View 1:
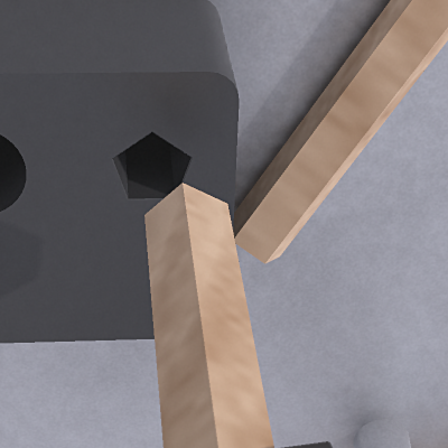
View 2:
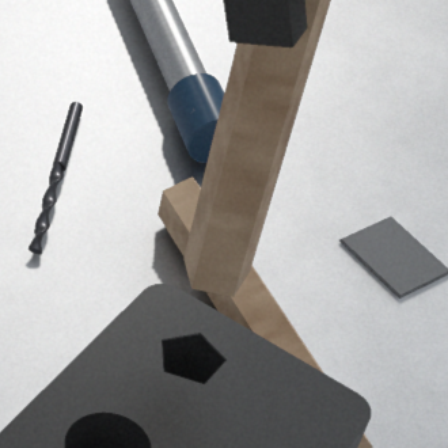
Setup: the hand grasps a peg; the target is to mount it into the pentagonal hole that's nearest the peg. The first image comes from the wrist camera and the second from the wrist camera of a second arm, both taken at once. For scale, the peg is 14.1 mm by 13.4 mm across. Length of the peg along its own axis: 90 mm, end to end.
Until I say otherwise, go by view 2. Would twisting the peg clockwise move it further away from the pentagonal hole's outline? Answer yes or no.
No
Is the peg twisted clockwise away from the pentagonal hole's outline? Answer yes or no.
No
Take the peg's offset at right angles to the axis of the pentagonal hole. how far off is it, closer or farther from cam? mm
farther, 5.3 mm
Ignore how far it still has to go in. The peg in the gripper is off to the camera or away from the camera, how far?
Away from the camera, 5.3 mm.
